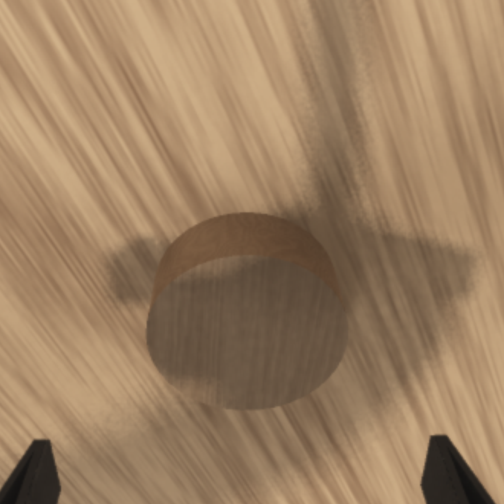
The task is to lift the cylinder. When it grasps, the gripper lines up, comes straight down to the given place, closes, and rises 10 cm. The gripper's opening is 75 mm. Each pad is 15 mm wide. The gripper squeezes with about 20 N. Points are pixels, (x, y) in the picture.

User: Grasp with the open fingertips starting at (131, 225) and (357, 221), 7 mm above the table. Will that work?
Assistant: No
